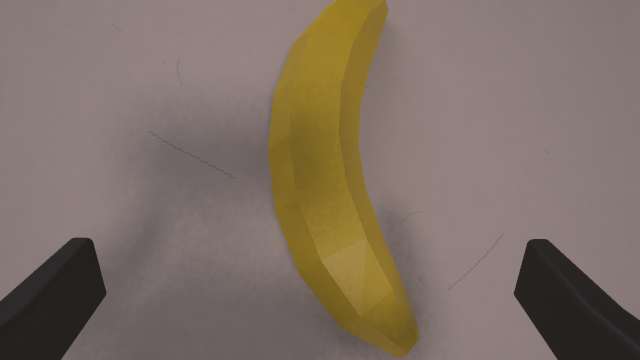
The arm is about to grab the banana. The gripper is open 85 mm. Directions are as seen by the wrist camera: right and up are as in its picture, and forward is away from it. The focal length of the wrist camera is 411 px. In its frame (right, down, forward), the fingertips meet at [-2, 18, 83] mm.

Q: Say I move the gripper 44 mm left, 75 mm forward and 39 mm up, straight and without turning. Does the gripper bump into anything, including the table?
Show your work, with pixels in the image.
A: Path of the gripper's tip: [312, 268] to [202, 125]
Height above the table: 74 mm to 11 mm
After 68 mm, a finger hits the banana at [348, 168].
Answer: Yes

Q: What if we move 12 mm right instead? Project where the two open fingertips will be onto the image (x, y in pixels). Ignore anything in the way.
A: [159, 268] and [578, 269]
